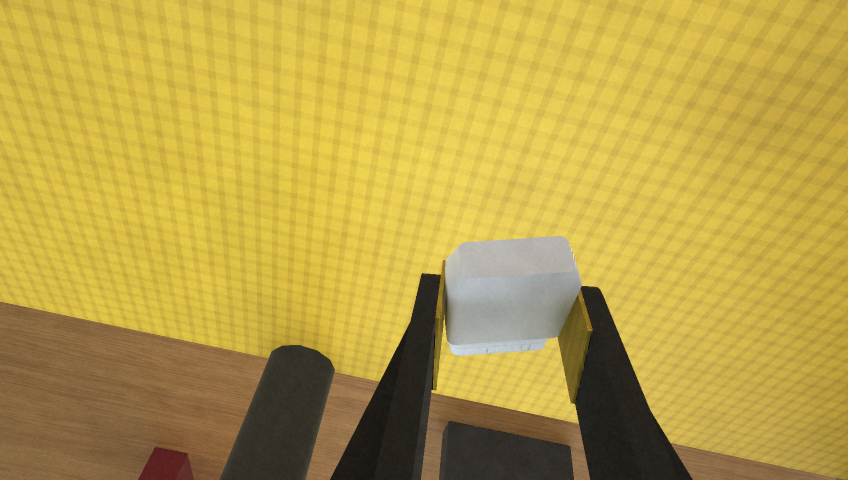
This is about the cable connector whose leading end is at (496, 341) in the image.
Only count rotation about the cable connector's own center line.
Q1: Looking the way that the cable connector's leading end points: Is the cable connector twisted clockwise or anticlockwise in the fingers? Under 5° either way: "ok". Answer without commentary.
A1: anticlockwise
